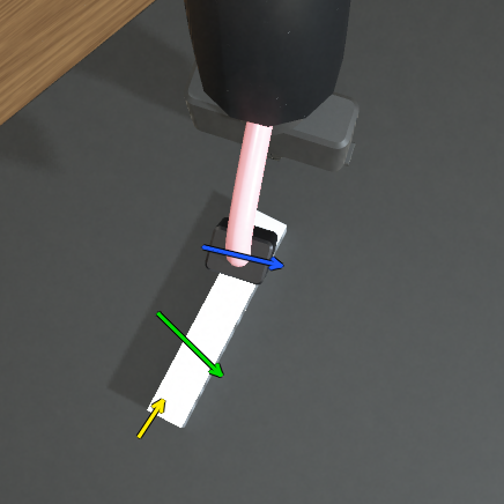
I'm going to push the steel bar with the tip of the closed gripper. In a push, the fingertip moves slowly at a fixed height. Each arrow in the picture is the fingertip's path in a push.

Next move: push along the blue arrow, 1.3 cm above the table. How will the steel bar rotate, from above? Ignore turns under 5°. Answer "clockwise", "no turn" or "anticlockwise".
clockwise
